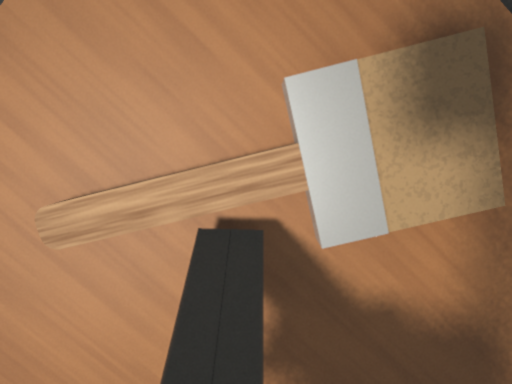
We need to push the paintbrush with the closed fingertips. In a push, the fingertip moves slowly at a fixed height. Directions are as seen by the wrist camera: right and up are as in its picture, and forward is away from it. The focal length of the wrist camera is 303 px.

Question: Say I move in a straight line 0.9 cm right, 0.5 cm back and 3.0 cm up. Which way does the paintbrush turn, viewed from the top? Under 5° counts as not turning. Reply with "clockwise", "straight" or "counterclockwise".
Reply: clockwise

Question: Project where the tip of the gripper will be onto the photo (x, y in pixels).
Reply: (253, 164)

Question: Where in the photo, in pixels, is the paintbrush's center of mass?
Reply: (315, 162)
